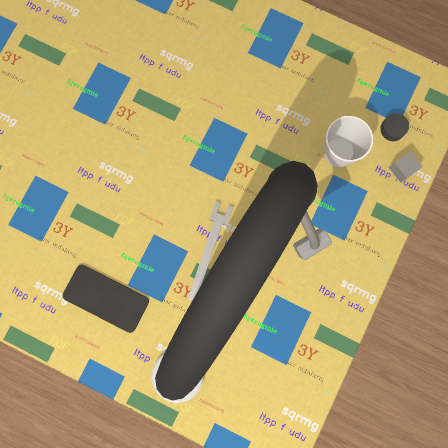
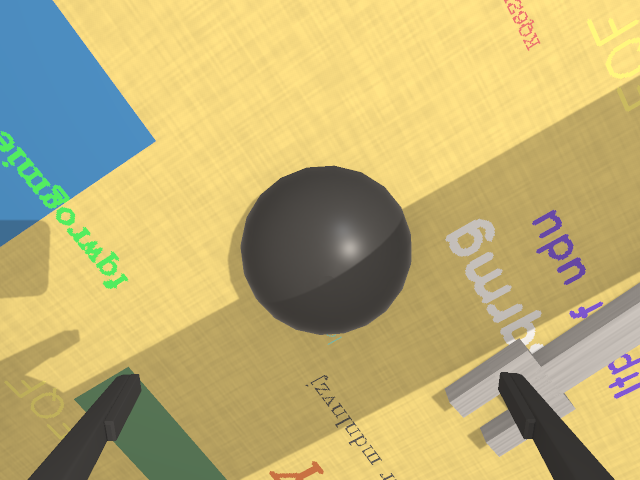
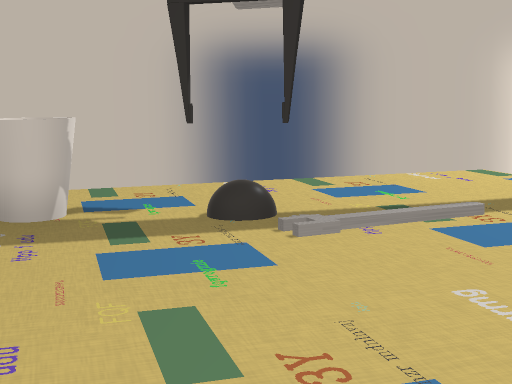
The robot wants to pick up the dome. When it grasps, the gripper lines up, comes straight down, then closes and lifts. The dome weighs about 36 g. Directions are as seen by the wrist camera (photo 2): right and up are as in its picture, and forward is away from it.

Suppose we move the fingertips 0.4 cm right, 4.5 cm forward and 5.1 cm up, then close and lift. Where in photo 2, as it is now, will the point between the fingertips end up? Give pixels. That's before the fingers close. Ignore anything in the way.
(331, 179)

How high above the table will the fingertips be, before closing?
2.0 cm

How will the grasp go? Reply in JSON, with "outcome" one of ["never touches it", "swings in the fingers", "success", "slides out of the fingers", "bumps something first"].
{"outcome": "never touches it"}

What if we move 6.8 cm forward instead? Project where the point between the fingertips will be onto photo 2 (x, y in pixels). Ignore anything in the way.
(319, 332)

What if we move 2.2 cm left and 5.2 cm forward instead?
(249, 339)

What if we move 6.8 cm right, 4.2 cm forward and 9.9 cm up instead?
(543, 16)

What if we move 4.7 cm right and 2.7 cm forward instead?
(488, 355)

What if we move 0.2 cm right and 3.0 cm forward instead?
(328, 353)

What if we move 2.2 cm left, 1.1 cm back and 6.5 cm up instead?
(213, 77)

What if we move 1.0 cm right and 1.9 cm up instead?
(362, 296)

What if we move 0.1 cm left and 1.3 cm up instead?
(317, 325)
